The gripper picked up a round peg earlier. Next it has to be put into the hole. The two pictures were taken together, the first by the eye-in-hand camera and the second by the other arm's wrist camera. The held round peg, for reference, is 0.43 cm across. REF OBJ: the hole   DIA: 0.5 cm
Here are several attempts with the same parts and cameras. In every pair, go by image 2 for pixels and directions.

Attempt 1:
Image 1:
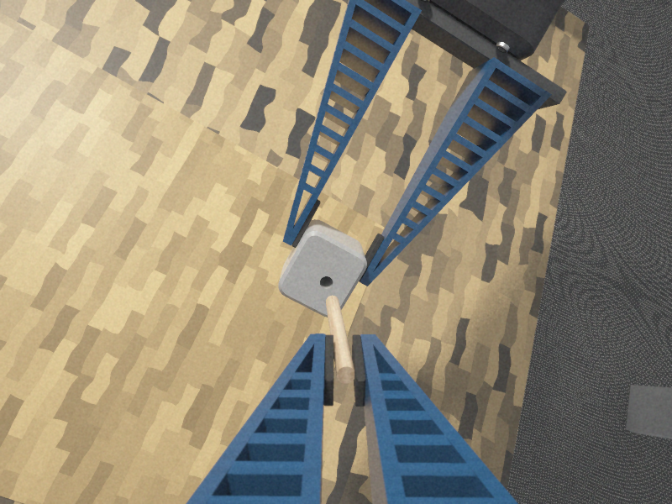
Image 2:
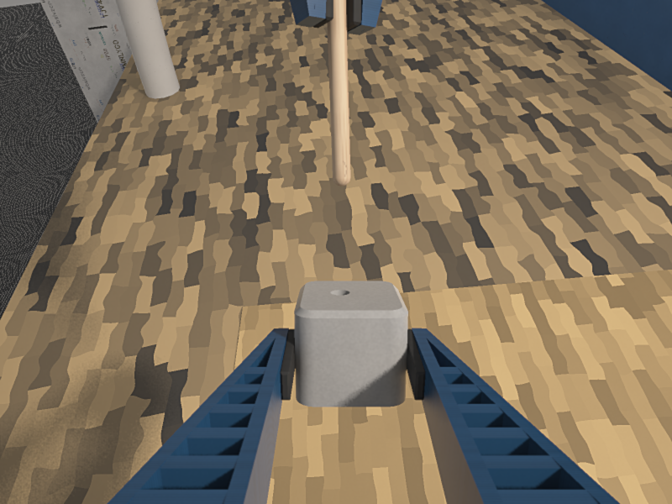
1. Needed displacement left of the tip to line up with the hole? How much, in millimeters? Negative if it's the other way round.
0.4
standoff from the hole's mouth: 27.5 mm

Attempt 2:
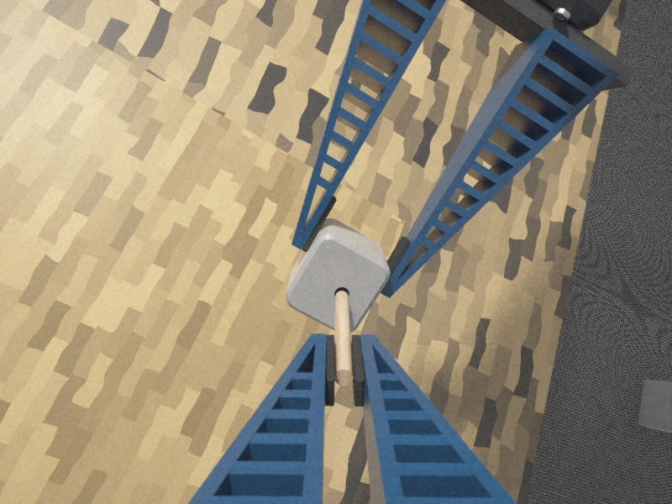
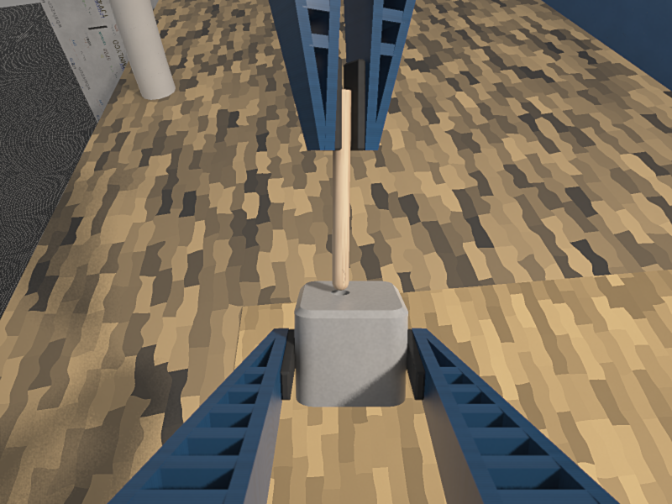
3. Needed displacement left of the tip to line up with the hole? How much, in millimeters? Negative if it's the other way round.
0.1
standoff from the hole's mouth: 0.6 mm

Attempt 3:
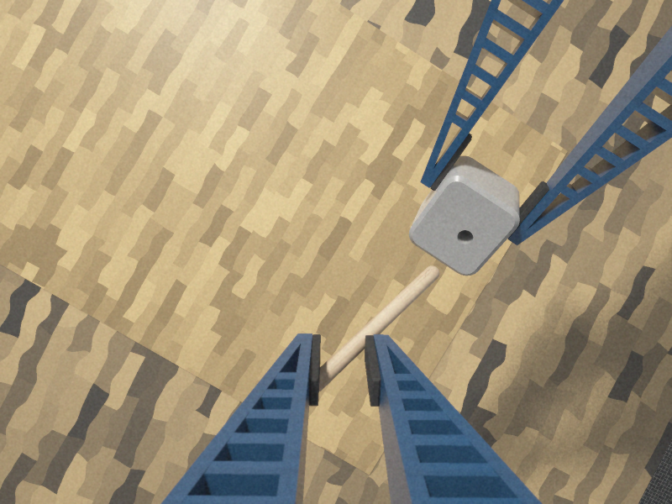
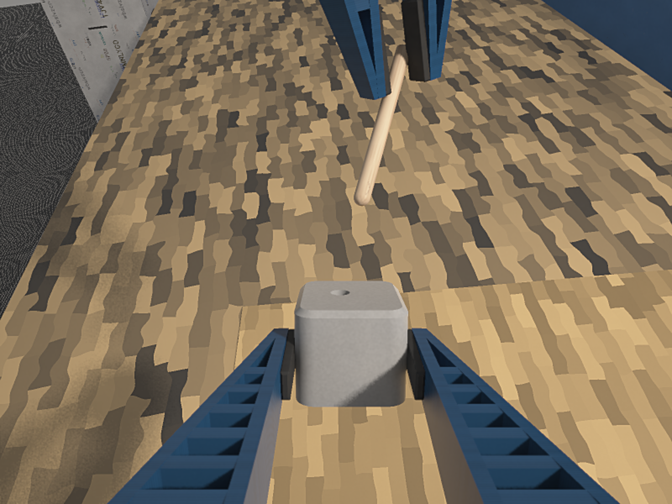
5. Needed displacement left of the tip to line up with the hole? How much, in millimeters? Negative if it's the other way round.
4.9
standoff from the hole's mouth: 22.2 mm
